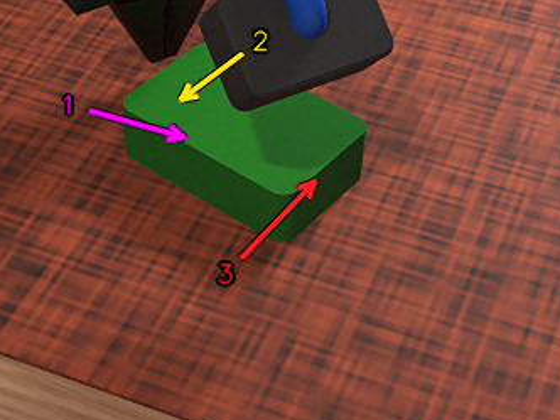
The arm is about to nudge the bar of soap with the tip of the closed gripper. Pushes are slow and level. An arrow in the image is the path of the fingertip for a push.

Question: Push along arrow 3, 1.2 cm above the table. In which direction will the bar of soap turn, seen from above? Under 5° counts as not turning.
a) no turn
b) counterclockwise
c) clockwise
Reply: b
